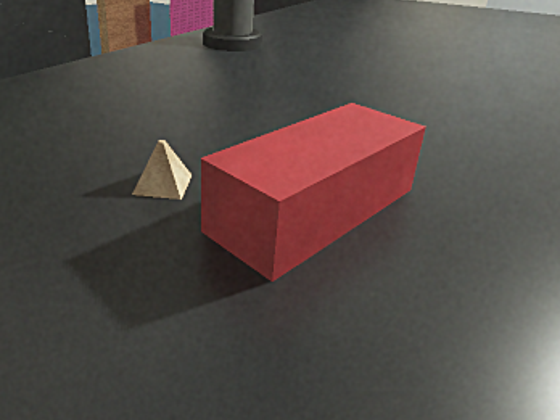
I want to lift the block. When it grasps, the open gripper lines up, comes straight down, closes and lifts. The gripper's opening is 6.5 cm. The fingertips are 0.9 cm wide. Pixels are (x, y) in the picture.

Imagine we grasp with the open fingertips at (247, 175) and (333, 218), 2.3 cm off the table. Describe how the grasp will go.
It's held firmly, and lifts cleanly.
